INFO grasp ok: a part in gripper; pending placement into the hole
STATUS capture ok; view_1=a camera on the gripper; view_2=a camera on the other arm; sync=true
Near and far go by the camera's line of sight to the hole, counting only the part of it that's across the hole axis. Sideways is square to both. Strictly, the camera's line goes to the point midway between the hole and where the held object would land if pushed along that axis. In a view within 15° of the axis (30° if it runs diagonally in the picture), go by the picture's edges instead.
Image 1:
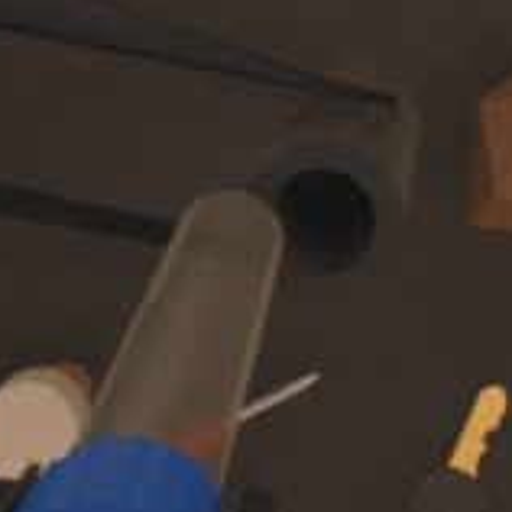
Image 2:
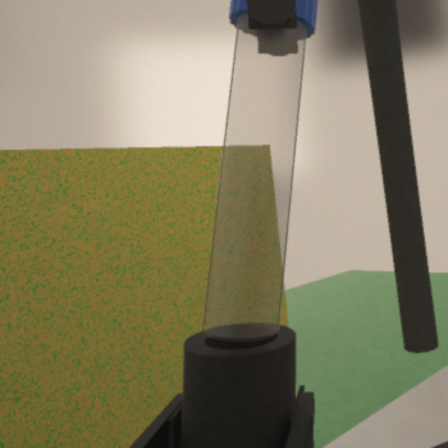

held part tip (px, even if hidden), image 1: x=230, y=237
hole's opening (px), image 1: x=321, y=221
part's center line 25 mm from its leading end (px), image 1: x=207, y=303
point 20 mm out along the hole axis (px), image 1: x=307, y=259
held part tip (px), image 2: x=240, y=332
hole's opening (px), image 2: x=241, y=337
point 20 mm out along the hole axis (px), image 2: x=242, y=264
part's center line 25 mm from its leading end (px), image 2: x=251, y=230
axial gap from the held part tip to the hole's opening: 5.8 mm
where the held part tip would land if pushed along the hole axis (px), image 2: x=240, y=356
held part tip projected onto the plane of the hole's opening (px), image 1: x=236, y=227

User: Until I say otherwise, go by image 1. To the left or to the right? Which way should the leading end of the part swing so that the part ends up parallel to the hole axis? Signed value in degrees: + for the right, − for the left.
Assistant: 4

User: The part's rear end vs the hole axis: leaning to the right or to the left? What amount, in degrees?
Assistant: 4 degrees right

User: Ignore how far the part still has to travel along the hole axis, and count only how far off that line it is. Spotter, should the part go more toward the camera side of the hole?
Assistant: Yes

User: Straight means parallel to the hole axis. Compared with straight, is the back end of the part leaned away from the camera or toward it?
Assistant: Away from the camera

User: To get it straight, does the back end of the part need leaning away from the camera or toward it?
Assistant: Toward the camera

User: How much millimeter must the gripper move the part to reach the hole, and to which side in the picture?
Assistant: 13.6 mm to the right

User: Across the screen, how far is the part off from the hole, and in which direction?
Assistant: 13.6 mm to the left

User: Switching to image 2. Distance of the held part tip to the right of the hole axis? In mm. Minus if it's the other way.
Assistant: -0.3

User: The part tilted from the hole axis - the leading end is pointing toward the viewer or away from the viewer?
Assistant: toward
